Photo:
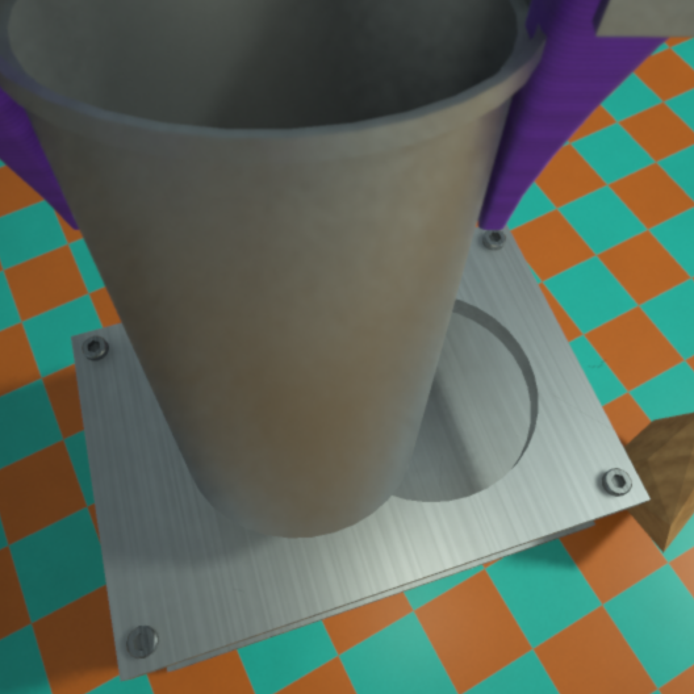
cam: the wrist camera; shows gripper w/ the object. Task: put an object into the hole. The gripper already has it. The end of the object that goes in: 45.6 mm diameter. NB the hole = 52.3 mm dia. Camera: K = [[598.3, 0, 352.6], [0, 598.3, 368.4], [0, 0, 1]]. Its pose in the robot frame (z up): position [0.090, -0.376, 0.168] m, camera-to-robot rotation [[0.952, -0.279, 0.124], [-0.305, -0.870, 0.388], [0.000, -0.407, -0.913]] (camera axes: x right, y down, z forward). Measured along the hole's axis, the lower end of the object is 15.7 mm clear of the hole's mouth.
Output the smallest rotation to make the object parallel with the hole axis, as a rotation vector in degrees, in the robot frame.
[11, -6, 0]
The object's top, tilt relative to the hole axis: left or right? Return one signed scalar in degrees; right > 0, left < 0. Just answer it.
1
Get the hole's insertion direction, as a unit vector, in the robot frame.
[0.00, 0.00, -1.00]
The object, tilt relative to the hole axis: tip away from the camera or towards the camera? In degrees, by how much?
13 degrees towards
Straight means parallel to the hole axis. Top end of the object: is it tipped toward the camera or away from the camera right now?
away
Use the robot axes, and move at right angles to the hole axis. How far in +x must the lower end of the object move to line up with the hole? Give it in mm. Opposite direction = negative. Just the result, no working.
30.5
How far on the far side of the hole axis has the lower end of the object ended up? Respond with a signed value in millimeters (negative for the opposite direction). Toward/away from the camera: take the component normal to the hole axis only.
-16.3
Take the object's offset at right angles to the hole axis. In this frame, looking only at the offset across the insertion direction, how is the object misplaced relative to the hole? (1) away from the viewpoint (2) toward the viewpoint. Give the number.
2
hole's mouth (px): (425, 390)
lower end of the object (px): (300, 427)
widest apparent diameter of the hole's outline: 225 px
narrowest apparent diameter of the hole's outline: 206 px
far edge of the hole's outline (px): (428, 293)
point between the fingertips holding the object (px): (289, 216)
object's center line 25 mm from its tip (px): (295, 349)
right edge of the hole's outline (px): (538, 397)
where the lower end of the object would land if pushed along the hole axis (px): (306, 449)
